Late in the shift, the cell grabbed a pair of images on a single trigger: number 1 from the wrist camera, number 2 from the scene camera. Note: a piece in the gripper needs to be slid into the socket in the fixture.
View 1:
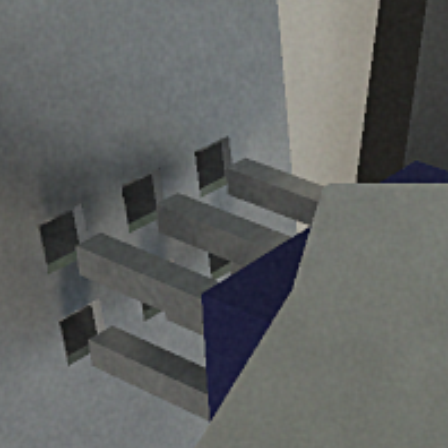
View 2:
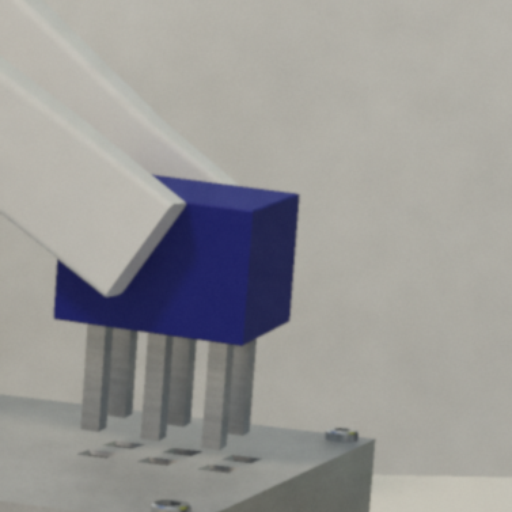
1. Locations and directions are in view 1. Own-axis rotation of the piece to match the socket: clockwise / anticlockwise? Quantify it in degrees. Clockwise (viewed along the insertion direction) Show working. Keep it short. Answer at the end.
Across its tip, its midline runs from (167, 198) to (176, 313)
Matched to the socket, that would run from (167, 198) to (176, 313)
So it's rolled about 0°
Final answer: 0°
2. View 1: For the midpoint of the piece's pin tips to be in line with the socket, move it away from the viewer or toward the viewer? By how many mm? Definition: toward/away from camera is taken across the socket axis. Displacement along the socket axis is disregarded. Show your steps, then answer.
View 1: tip at (171, 257), socket at (151, 246)
View 2: tip at (166, 430), socket at (170, 456)
Let g be the gap along the axis, d the offset away from view 1's camera, and s the offset downward in view 1
s ≈ 0.5 mm
In view 1 it looks 2.6 mm out along the axis: 0.74 g + 0.68 d = 2.6
In view 2 it looks 4.8 mm out along the axis: 0.98 g - 0.15 d - 0.09 s = 4.8
Solving: g = 4.7 mm, d = -1.3 mm
Final answer: 1.3 mm away
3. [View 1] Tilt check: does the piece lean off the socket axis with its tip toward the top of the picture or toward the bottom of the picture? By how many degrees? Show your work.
Tip at (171, 257)
10 mm back along its center line: (238, 285)
If it were straight, that would be at (236, 279)
The difference has a component of 4.5 px toward the bottom of the picture
At about 8.73 px/mm, that's 4.5 / 8.73 = 0.5 mm
Its rear end leans asin(0.5 / 10) = 3° that way, so its tip points toward the top of the picture
Final answer: 3° up
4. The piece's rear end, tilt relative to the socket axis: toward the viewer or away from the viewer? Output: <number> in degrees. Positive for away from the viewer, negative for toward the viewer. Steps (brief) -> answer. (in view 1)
If it were straight, the piece would be seen about 48° from end-on
It's seen about 53° from end-on
Its rear end leans 53 - 48 = 5° away from the viewer, so its tip points toward the viewer
Final answer: 5
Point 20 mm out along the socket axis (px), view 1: (280, 290)
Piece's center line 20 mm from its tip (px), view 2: (173, 327)
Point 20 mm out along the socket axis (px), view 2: (178, 351)
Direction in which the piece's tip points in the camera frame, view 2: [-0.10, 0.98, 0.14]
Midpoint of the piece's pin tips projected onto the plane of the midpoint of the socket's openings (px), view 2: (164, 455)
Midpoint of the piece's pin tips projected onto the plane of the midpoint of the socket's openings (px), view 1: (142, 247)
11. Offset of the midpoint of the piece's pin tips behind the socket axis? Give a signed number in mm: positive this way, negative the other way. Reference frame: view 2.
0.9
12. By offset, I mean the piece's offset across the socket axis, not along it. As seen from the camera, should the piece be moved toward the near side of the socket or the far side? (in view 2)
near
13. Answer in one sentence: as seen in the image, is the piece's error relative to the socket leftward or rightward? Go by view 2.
Its error is leftward.
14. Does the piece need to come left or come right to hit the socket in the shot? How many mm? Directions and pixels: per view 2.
Right, 1.2 mm
